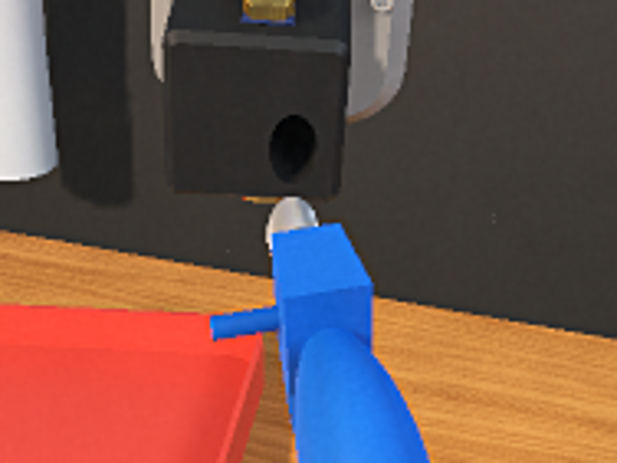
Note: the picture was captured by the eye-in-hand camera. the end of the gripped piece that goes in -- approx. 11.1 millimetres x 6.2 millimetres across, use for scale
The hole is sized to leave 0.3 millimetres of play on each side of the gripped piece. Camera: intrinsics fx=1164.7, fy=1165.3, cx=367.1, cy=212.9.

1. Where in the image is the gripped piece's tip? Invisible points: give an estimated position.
(292, 231)
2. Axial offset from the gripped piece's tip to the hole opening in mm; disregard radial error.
25 mm
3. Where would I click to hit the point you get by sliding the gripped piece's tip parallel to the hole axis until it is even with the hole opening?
(298, 120)
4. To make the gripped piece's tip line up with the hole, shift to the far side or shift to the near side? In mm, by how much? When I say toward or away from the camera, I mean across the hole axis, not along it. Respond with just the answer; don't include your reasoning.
5 mm to the far side
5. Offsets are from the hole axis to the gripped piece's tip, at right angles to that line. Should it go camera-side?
No.
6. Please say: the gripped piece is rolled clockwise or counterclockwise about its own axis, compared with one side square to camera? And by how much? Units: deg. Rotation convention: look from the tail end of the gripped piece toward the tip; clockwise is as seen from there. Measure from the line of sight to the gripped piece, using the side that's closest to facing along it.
10 degrees clockwise
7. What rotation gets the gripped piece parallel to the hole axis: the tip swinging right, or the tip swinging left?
right
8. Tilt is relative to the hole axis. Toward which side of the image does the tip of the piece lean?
Left
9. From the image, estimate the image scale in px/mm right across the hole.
7.1
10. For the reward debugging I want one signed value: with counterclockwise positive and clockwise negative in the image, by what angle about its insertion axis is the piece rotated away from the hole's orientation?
5°
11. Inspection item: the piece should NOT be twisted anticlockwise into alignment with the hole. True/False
True
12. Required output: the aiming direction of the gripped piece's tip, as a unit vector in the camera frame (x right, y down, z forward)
[-0.23, -0.58, 0.78]
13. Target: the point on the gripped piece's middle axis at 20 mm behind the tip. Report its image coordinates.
(325, 343)
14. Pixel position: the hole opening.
(293, 150)
